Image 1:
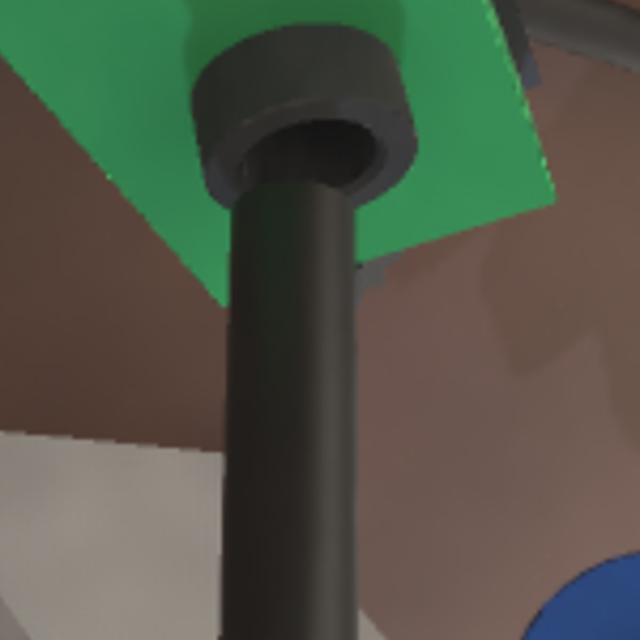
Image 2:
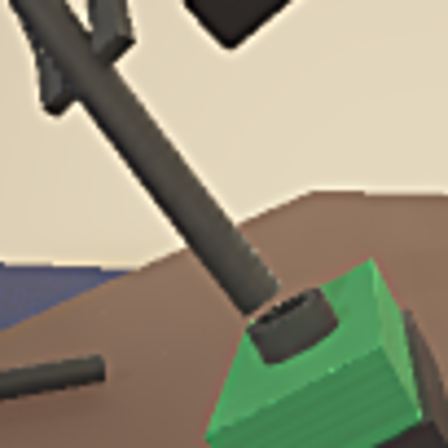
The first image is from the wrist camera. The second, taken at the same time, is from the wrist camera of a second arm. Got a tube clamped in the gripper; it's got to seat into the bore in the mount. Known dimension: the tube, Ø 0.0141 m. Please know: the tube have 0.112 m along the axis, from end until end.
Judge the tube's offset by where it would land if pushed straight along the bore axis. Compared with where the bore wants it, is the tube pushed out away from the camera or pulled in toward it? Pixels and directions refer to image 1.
Pushed out
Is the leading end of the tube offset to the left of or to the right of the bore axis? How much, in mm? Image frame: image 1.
Left, 3 mm
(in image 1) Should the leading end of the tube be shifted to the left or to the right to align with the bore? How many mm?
Right, 3 mm
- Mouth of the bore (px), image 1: (312, 164)
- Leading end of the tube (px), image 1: (293, 214)
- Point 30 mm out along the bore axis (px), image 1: (364, 398)
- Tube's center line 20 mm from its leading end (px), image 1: (291, 371)
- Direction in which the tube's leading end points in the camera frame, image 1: [0.02, -0.96, 0.30]
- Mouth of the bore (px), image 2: (283, 309)
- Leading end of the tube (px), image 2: (263, 302)
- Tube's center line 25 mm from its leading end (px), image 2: (208, 231)
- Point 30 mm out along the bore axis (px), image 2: (232, 216)
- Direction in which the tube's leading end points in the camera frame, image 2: [0.60, 0.78, 0.16]
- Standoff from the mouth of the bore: 5 mm
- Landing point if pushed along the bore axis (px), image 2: (271, 316)
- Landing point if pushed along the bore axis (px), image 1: (285, 181)
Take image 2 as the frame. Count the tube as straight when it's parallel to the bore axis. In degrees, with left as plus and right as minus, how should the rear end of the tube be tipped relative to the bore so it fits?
-9°
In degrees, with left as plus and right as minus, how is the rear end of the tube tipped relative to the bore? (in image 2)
+9°
